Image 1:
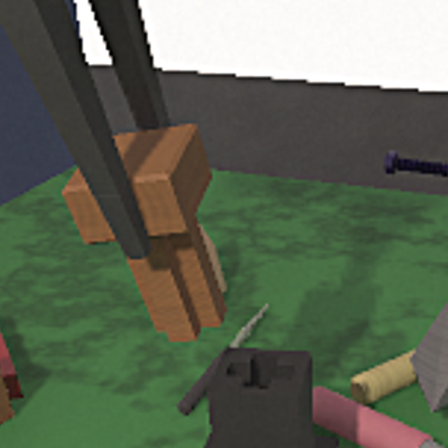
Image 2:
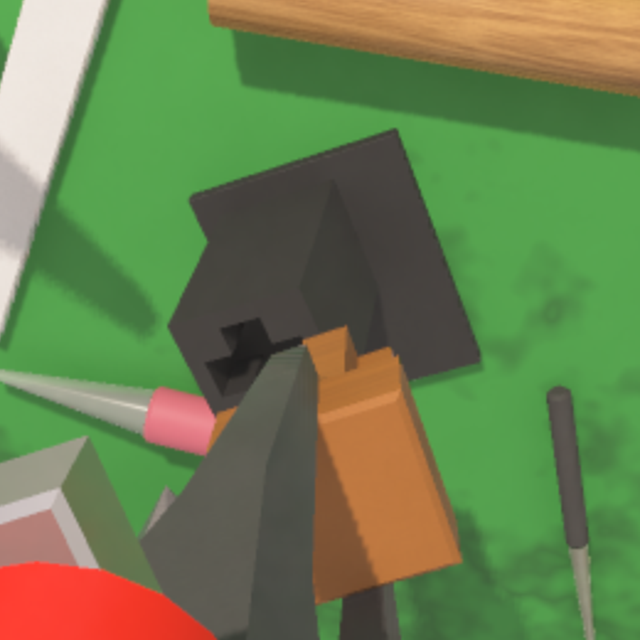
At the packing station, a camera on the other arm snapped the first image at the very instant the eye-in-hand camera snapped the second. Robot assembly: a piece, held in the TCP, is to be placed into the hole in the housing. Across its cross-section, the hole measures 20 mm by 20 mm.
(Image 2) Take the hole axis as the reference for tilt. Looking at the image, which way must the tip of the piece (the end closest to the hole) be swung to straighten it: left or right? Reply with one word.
right

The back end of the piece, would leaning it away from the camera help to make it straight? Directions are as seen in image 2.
Yes

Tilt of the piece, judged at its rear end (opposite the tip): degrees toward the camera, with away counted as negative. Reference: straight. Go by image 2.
13°

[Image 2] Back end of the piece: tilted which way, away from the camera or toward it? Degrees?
Toward the camera, 13°

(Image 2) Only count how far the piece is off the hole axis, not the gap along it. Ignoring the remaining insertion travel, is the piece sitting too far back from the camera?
No.

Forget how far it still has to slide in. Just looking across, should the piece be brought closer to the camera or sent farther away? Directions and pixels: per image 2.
farther away

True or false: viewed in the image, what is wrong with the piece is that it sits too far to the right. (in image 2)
True

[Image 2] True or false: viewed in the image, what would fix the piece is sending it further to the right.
False

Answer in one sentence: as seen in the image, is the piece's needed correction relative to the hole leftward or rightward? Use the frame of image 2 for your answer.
Its needed correction is leftward.
